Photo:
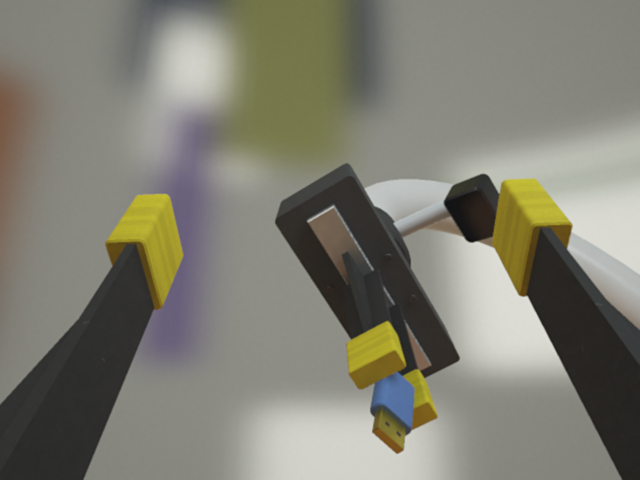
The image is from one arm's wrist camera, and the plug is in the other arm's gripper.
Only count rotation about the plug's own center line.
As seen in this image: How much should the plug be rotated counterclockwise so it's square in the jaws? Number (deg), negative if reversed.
-16
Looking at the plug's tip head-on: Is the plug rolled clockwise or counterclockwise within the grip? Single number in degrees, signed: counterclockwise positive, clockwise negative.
+16
